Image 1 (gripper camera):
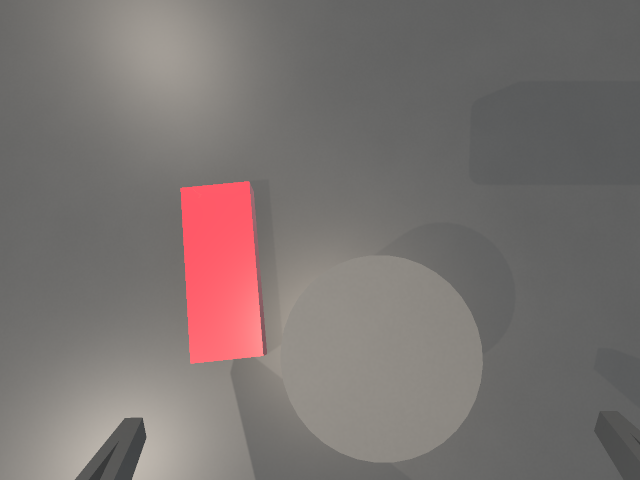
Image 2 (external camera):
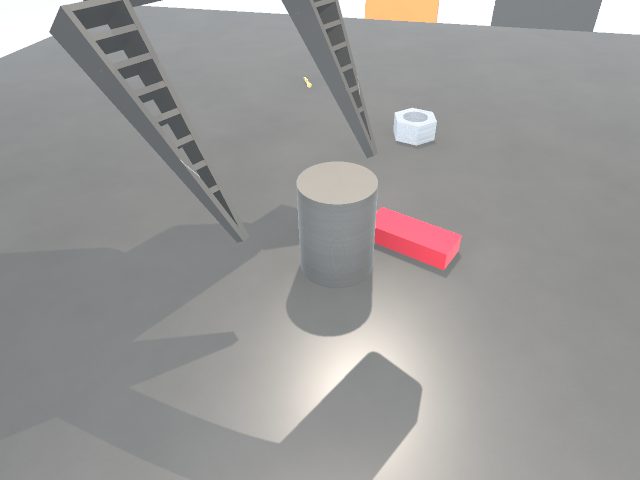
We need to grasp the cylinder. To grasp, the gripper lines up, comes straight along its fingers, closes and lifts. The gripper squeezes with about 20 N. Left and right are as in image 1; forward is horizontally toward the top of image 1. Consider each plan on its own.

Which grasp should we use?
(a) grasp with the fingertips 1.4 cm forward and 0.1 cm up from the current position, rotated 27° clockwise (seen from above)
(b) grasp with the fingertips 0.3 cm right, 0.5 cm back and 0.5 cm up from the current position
(a)

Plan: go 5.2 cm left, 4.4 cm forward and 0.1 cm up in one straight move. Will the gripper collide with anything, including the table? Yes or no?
Yes

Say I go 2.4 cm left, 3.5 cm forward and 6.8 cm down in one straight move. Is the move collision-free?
No

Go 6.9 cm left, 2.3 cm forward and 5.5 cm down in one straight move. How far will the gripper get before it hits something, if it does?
About 4.2 cm

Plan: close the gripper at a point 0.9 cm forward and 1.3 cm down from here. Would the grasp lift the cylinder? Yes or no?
Yes

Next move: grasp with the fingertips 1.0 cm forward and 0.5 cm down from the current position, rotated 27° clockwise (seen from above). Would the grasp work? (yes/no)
yes
